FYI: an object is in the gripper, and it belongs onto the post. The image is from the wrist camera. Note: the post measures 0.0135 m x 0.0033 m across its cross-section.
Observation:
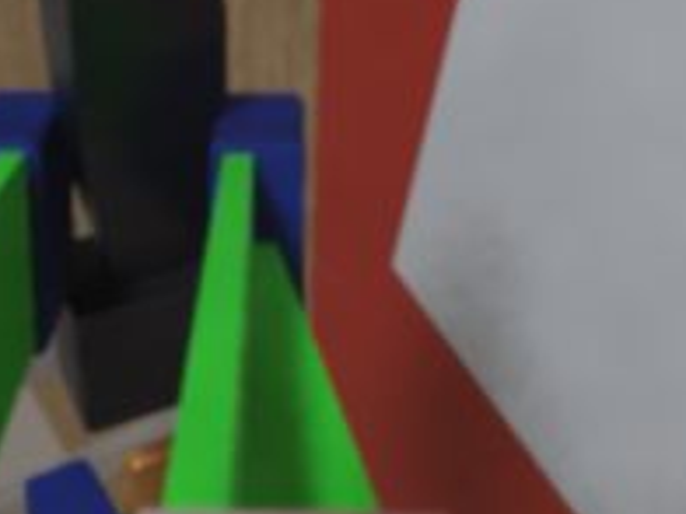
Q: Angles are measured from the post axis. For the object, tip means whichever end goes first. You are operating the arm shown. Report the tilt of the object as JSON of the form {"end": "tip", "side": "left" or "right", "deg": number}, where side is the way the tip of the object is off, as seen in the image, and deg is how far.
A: {"end": "tip", "side": "right", "deg": 2}
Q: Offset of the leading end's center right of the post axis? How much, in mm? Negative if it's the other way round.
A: -1.9
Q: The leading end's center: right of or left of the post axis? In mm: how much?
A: 1.9 mm left
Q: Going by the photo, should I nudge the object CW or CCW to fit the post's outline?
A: Nudge it 6° CCW.
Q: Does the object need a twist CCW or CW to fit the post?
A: It needs a 6° twist CCW.
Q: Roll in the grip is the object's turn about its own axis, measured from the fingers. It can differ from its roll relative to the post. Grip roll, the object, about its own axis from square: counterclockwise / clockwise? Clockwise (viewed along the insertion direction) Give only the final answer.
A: Counterclockwise
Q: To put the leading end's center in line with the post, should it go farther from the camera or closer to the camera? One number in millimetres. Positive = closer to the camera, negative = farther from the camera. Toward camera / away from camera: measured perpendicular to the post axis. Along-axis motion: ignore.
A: 0.2
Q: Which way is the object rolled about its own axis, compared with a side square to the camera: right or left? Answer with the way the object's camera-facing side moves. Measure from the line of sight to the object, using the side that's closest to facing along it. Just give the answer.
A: Right
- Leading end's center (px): x=155, y=373
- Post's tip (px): x=169, y=441
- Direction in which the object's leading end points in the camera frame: [0.01, 0.79, 0.61]
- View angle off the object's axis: 43°
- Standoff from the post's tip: 14.2 mm
